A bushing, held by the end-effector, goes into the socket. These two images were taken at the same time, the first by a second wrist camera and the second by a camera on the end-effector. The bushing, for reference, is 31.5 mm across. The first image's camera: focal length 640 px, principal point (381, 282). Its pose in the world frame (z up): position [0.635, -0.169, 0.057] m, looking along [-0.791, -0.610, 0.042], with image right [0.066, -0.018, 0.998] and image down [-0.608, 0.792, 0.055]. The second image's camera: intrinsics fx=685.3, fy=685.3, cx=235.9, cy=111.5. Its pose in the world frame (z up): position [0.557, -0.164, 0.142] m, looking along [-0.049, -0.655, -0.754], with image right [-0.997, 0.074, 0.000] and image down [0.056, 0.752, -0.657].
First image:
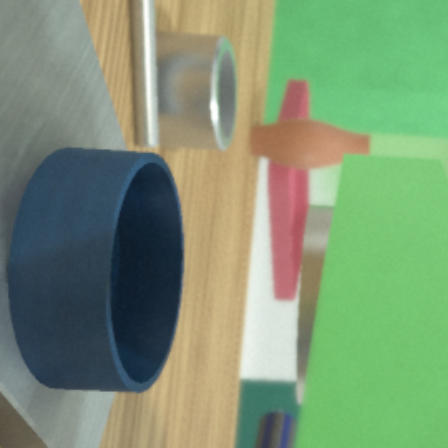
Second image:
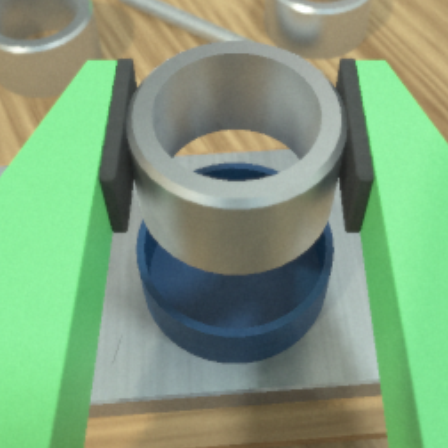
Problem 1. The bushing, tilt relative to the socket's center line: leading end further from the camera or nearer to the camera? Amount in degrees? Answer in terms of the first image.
1° nearer
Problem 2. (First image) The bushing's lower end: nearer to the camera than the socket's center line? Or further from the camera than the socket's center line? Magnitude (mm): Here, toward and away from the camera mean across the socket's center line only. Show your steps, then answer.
The first image: leading end at (305, 304), socket at (152, 272)
The second image: leading end at (235, 186), socket at (235, 241)
Let g be the gap along the axis, d the offset away from the first image's camera, and s the offset downward in the first image
s ≈ 3.6 mm
In the first image it looks 23.1 mm out along the axis: 0.95 g + 0.3 d - 0.01 s = 23.1
In the second image it looks 0.2 mm across the axis (right is positive): 0.76 d + 0.65 s = 0.2
Solving: g = 25.2 mm, d = -2.8 mm
So: 2.8 mm nearer
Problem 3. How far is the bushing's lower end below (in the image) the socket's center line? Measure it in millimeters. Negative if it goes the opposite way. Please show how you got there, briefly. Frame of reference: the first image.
Leading end at (305, 304), socket at (152, 272)
Gap along the axis ≈ 25.1 mm
Pushed straight in, it lands at (144, 295)
Its miss has a component of 22.8 px toward the bottom of the picture
Scale that way ≈ 6.29 px/mm
Offset = 22.8 / 6.29 = 3.6 mm
So: 3.6
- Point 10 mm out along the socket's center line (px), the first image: (214, 276)
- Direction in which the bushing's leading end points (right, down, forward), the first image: [-1.00, -0.06, -0.05]
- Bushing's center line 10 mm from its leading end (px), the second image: (236, 148)
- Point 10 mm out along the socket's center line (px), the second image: (234, 213)
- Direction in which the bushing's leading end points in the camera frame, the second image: [-0.01, 0.66, 0.75]
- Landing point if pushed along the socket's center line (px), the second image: (235, 262)
